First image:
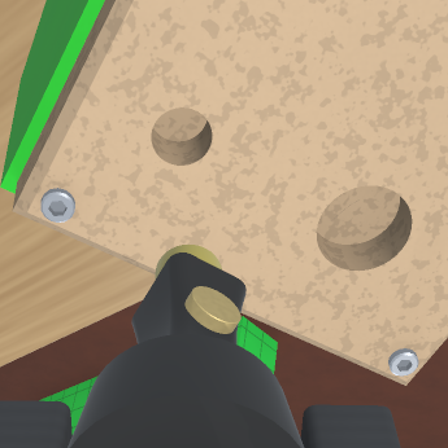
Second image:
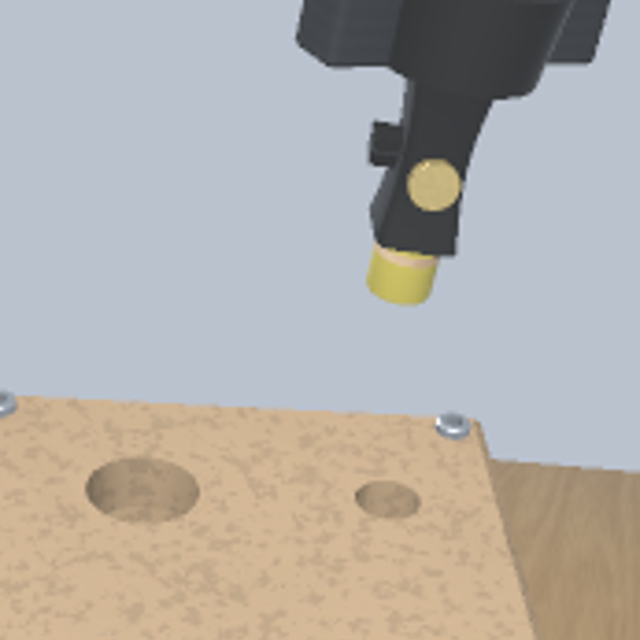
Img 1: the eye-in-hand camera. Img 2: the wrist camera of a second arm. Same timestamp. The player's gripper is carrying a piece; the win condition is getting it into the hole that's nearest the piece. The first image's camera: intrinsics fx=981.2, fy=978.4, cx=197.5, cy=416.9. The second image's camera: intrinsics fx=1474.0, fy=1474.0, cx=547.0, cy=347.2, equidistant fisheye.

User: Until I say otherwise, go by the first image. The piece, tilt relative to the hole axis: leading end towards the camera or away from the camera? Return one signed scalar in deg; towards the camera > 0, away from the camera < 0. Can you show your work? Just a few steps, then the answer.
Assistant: Leading end at [188, 273]
30 mm back along its center line: [187, 409]
If it were straight, that would be at [205, 422]
The difference has a component of 13.9 px towards the camera
At about 7.2 px/mm, that's 13.9 / 7.2 = 1.9 mm
Its tail end leans asin(1.9 / 30) = 4° that way, so its leading end points away from the camera
Answer: -4
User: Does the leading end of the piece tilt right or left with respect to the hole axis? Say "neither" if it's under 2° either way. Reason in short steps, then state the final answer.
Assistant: Leading end at [188, 273]
30 mm back along its center line: [187, 409]
If it were straight, that would be at [205, 422]
The difference has a component of 16.7 px left
At about 9.45 px/mm, that's 16.7 / 9.45 = 1.8 mm
Its tail end leans asin(1.8 / 30) = 3° that way, so its leading end points right
Answer: Right
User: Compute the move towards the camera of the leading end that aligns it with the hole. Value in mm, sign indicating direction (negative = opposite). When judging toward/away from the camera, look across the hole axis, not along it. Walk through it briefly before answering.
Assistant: The first image: leading end at [188, 273], hole at [181, 137]
The second image: leading end at [397, 289], hole at [388, 499]
Let g be the gap along the axis, d the offset away from the first image's camera, and s the offset to the right in the first image
s ≈ -1.2 mm
In the first image it looks 17.0 mm out along the axis: 0.41 g + 0.91 d + 0.01 s = 17.0
In the second image it looks 27.3 mm out along the axis: 0.82 g + 0.4 d - 0.41 s = 27.3
Solving: g = 30.2 mm, d = 5.1 mm
Answer: 5.1
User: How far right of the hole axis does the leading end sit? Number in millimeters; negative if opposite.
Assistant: -1.2
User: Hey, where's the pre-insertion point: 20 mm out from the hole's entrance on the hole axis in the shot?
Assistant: [189, 200]
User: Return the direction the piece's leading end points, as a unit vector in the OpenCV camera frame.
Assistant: [0.00, -0.60, 0.80]
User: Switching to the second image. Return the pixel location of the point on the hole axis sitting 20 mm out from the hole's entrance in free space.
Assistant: [405, 376]
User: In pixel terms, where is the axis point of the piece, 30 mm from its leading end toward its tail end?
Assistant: [450, 77]
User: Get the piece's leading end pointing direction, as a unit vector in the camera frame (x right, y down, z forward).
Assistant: [-0.26, 0.85, 0.47]
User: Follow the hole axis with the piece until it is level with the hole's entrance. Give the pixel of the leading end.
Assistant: [371, 479]
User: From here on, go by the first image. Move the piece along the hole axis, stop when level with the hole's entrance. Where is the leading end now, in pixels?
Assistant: [177, 168]
